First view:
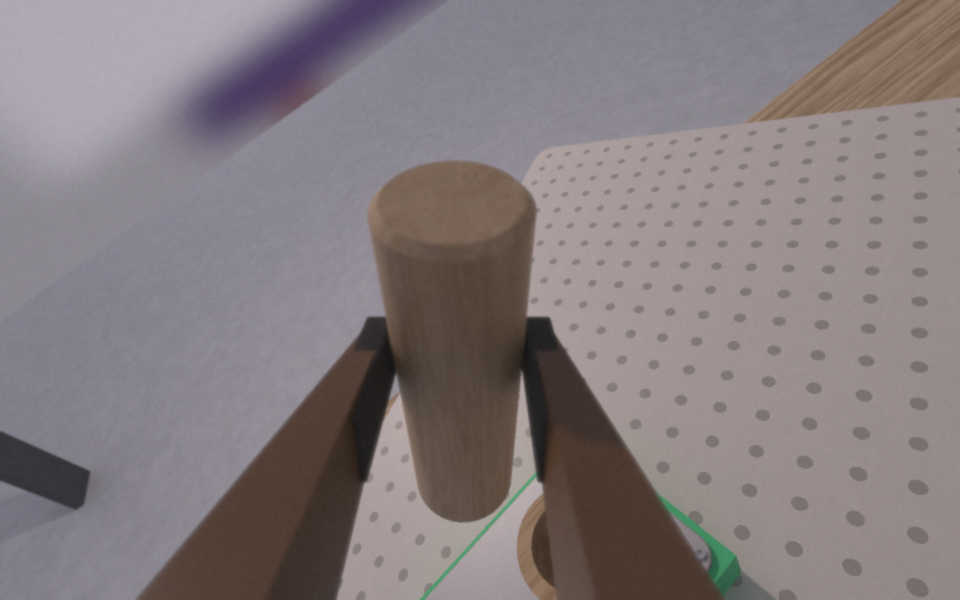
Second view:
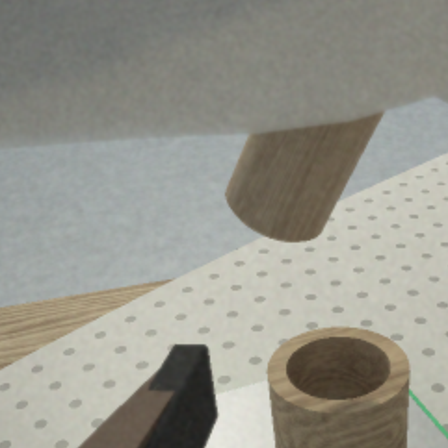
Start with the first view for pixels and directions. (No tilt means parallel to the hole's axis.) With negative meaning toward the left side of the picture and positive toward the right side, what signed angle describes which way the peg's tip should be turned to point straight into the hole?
+25°

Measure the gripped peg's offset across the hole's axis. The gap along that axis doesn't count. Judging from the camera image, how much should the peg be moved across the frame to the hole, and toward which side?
22 mm toward the right

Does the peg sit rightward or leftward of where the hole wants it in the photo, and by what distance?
Leftward, 22 mm

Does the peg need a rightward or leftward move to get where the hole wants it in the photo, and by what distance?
Rightward, 22 mm

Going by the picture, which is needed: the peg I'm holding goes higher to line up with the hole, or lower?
lower
